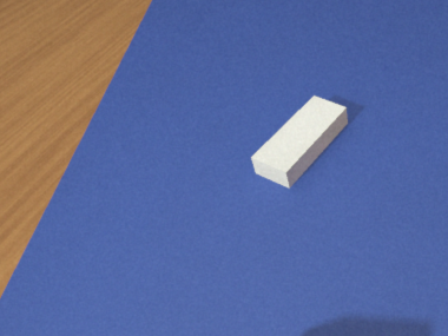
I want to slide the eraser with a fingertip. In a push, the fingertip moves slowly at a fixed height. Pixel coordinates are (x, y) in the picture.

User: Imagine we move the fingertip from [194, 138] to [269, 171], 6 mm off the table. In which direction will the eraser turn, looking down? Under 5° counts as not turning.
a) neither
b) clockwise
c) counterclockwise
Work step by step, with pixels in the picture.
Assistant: In the picture, it goes mostly right.
The center of mass is at [302, 139].
The push's line passes below the center of mass.
Pushing right, below the center of mass, turns it counterclockwise.
Answer: c
